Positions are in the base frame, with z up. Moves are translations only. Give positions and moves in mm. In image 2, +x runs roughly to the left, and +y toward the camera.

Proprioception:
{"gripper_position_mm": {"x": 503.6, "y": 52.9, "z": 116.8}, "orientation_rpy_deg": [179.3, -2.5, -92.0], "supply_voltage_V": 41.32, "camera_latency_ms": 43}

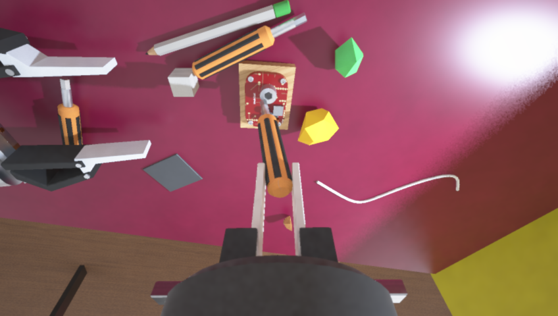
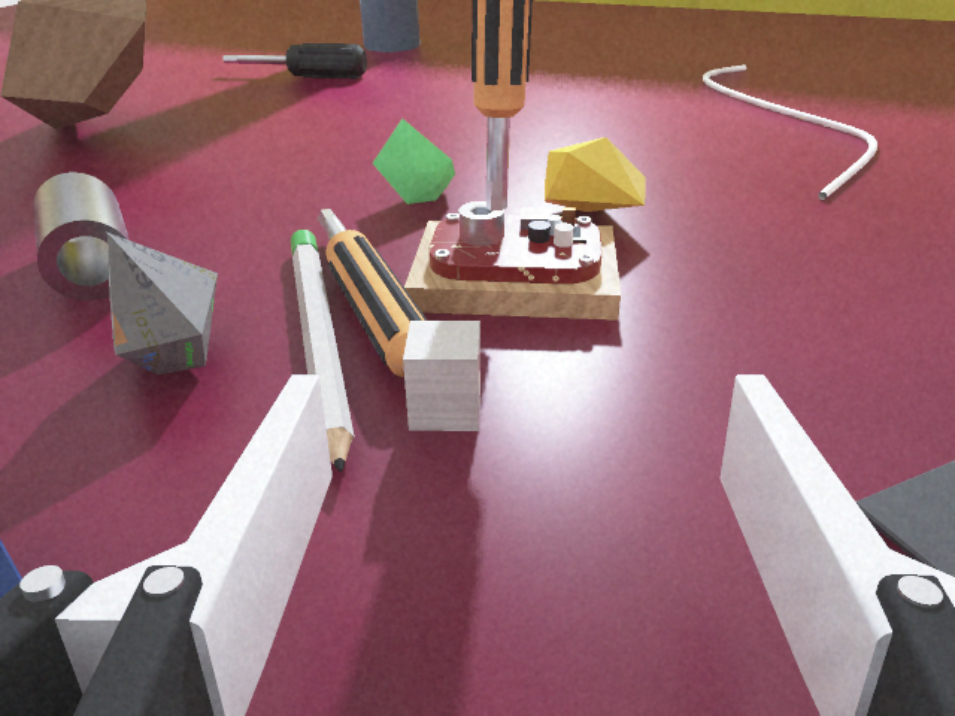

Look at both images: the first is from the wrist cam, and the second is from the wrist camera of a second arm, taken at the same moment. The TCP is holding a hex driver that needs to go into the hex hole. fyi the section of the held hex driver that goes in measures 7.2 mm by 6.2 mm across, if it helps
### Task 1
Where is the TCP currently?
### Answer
{"x": 503.6, "y": 52.9, "z": 116.8}

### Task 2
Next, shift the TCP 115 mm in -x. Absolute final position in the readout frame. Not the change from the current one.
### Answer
{"x": 388.6, "y": 52.9, "z": 116.8}
